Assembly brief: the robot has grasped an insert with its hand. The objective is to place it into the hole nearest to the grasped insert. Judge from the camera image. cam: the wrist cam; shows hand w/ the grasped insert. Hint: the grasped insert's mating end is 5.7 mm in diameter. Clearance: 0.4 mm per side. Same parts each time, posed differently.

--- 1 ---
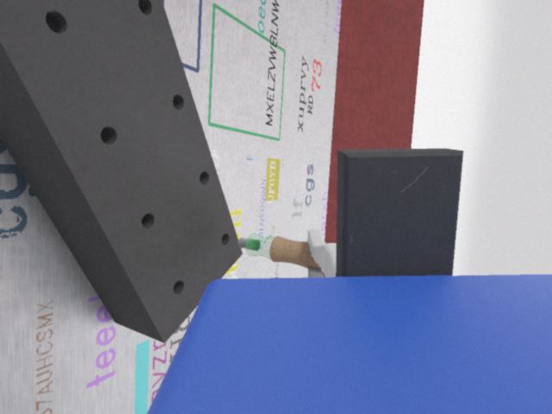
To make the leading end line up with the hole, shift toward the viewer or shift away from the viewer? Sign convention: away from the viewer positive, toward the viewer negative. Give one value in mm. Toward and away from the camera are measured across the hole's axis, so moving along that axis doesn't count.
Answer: 0.0
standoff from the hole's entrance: 10.2 mm

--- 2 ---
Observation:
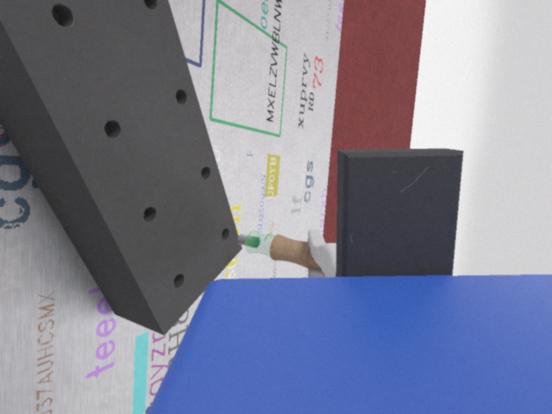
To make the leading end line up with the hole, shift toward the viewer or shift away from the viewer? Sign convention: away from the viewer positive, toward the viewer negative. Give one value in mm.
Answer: 1.9
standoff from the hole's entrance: 11.6 mm

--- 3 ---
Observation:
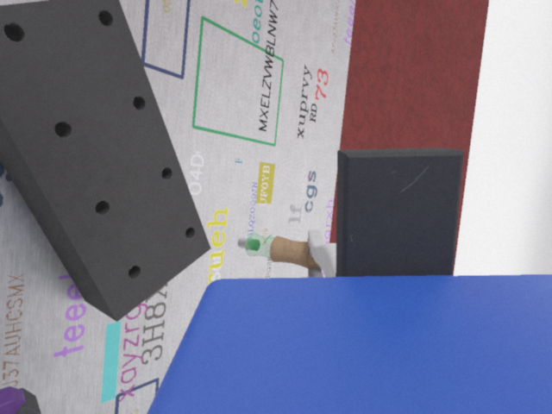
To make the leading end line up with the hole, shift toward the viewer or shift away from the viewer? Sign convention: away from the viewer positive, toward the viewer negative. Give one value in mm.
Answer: -4.9
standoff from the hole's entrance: 35.6 mm

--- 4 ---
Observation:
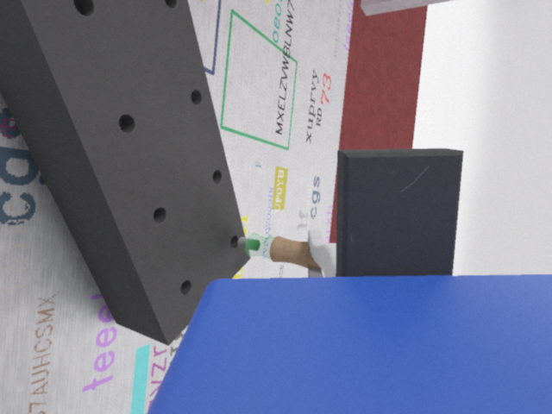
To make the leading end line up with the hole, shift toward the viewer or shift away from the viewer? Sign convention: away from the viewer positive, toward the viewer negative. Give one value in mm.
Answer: -1.4
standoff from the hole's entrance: 2.9 mm

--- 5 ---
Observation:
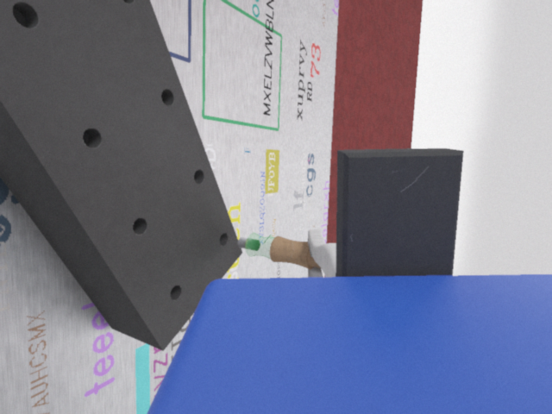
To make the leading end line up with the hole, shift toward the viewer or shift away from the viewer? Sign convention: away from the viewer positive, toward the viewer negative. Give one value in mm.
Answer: -7.0
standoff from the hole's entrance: 5.8 mm

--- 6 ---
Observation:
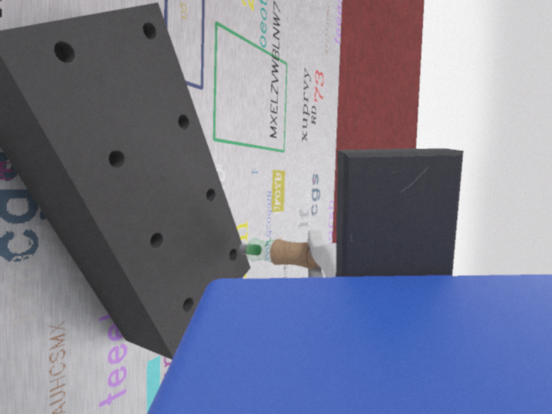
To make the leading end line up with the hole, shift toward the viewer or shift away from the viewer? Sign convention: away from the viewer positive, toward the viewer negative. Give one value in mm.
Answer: 2.0
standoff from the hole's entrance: 6.8 mm

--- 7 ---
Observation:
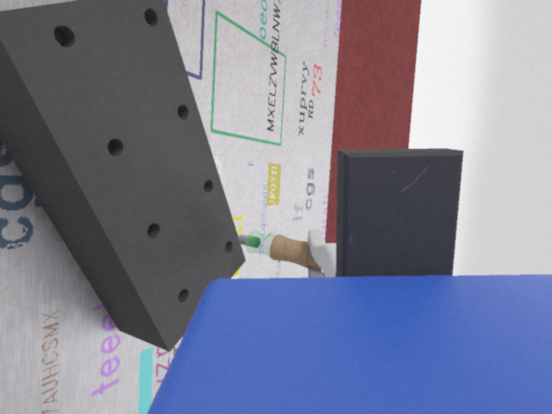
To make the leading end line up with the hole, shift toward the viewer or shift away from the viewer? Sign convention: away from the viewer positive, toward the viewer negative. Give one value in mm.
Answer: 2.8
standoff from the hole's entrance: 8.7 mm
